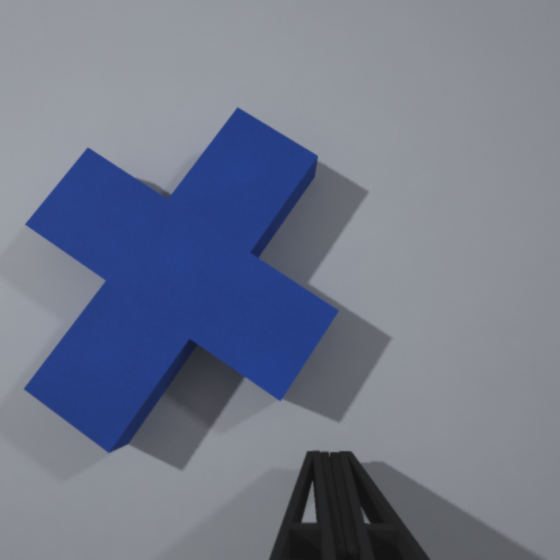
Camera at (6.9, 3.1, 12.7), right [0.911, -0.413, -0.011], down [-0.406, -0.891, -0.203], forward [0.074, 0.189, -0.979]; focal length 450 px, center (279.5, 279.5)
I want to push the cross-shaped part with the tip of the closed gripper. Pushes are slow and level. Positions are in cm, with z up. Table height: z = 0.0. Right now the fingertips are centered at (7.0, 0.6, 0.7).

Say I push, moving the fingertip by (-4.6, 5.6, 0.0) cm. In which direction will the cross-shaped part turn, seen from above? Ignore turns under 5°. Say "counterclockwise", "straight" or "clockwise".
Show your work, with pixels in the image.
The push goes from (329, 463) to (84, 334).
In the image, it goes mostly left.
The center of mass is at (183, 272).
The push's line passes below the center of mass.
Pushing left, below the center of mass, turns it clockwise.
Answer: clockwise

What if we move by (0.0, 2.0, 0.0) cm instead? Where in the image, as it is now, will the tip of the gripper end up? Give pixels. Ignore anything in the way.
(295, 387)
